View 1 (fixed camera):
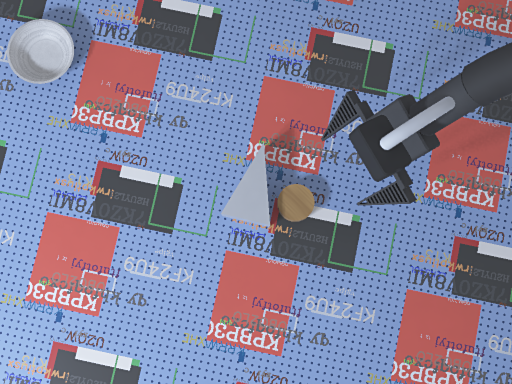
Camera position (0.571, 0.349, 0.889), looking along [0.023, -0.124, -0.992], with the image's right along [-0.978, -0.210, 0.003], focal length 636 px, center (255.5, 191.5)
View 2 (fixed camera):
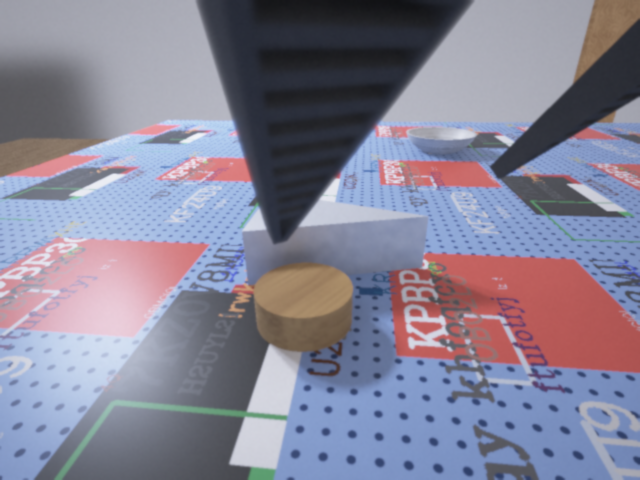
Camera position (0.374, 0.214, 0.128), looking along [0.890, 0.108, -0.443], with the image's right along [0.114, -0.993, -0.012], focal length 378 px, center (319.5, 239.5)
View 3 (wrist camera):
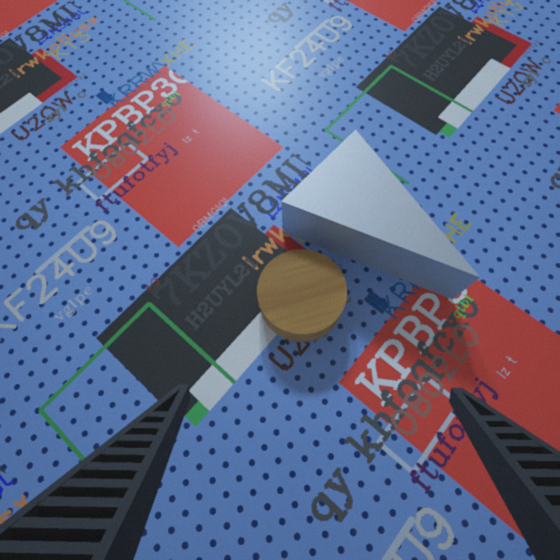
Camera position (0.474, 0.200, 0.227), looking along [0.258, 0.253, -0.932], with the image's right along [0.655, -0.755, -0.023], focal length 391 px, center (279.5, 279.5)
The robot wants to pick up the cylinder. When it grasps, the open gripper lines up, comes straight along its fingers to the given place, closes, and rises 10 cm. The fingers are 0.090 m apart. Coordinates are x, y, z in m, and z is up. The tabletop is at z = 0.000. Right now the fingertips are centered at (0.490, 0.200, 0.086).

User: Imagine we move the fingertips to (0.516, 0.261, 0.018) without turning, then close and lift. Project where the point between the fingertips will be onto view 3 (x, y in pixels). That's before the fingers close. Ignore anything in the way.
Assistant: (256, 294)

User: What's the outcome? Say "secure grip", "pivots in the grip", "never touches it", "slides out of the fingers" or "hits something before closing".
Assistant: hits something before closing
